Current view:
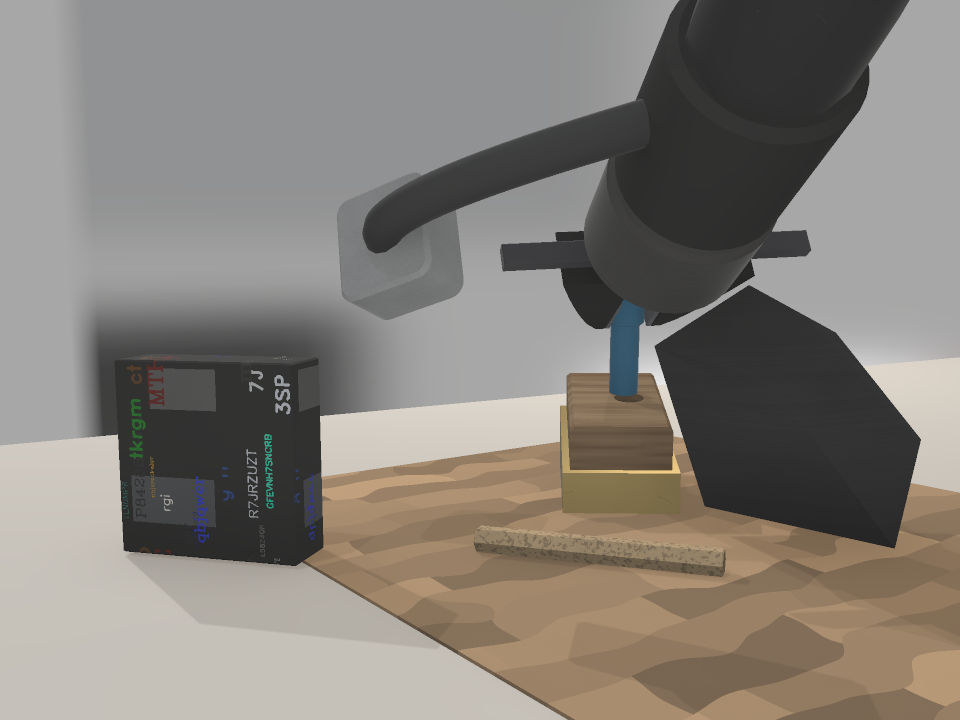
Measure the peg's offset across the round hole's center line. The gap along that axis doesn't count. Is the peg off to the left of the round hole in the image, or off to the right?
It's off to the left.
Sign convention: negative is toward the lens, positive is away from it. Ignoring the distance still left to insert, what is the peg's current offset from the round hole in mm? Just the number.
5.2
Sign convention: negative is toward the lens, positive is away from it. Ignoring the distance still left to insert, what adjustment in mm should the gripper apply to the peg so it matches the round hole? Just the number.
-5.2
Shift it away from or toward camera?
Toward
